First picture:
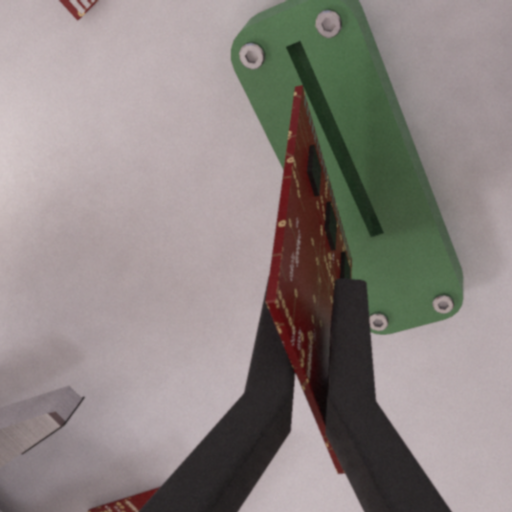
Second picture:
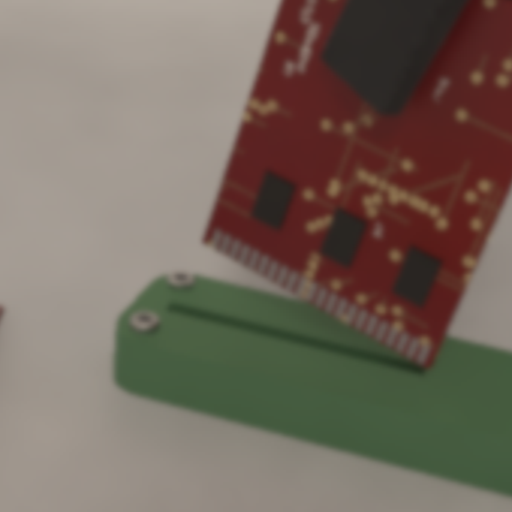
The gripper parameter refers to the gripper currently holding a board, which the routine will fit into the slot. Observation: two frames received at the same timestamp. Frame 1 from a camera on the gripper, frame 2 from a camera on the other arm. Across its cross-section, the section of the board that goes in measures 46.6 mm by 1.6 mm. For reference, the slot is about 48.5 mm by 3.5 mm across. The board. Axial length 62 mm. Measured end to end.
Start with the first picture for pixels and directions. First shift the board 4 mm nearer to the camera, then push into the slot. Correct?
Not yet. Swing the board's rear end 7.8° to the left and 8.0° nearer to the camera, pivoting on its leading end. Roll it 11.2° anticlockwise, as seen from its rear end. Then make that move, and slide it straight in.

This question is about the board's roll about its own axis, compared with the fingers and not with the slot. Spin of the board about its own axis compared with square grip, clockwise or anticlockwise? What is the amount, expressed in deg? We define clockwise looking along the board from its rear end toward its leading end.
16.8° anticlockwise

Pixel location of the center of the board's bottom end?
(326, 180)

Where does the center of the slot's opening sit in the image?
(338, 146)

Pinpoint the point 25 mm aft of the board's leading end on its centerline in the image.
(321, 255)

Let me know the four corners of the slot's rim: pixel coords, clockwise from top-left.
(285, 46), (300, 40), (384, 233), (370, 237)

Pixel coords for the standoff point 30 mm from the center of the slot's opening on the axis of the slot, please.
(319, 208)

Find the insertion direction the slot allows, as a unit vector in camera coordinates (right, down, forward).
[0.11, -0.61, 0.78]

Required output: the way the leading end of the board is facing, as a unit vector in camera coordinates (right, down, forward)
[0.02, -0.74, 0.67]

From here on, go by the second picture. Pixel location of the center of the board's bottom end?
(312, 302)

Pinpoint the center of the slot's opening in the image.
(293, 337)

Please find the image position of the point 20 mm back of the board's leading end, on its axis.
(350, 204)

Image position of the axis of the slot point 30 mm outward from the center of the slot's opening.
(315, 184)

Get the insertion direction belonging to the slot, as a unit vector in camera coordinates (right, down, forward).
[-0.12, 0.92, 0.38]

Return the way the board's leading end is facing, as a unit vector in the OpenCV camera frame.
[-0.31, 0.86, 0.40]

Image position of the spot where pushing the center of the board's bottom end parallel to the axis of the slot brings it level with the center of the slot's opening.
(306, 349)

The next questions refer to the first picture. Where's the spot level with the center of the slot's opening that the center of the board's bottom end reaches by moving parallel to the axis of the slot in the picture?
(332, 162)

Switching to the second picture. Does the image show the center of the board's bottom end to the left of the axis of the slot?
no

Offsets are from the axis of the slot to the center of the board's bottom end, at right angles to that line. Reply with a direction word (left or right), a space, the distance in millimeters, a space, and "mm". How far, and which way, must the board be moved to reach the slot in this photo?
left 2 mm

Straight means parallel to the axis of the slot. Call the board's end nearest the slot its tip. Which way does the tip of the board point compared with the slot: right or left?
Left

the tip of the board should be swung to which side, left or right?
right
